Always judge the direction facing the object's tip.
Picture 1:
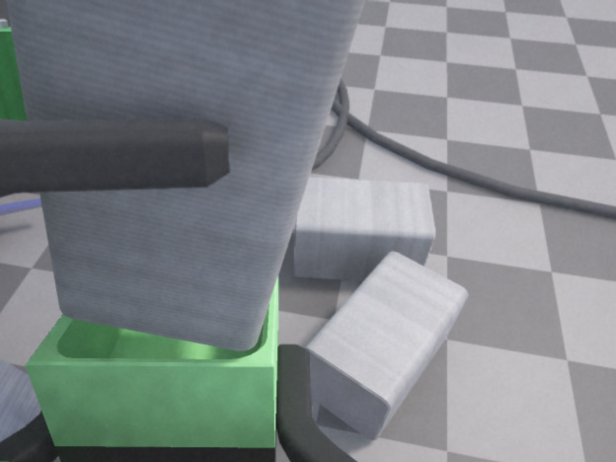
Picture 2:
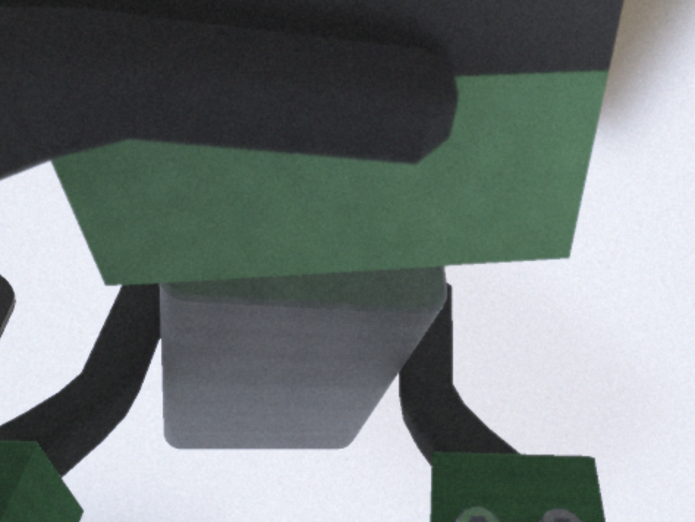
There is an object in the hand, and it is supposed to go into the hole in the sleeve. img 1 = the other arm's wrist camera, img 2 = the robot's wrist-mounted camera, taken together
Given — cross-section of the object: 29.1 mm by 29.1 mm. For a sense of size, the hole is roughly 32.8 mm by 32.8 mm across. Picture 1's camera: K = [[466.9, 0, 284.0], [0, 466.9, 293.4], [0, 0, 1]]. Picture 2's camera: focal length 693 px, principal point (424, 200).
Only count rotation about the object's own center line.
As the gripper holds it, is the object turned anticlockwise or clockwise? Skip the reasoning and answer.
Anticlockwise
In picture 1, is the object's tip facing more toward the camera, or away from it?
Away
